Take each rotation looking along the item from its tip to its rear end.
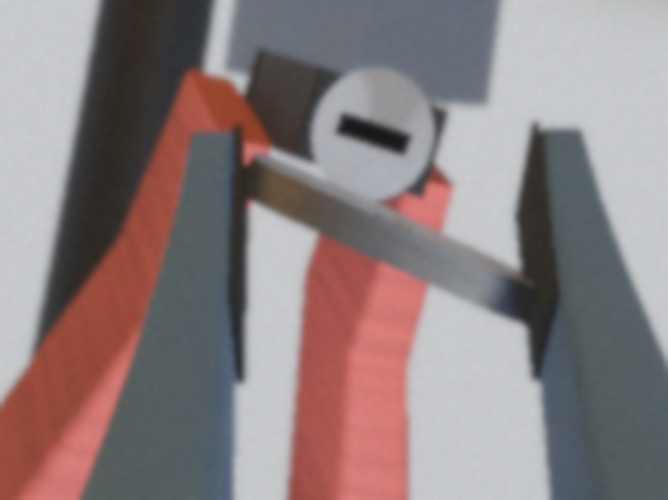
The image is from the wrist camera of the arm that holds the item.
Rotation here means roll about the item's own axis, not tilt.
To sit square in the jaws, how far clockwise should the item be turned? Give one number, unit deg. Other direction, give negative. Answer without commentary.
24
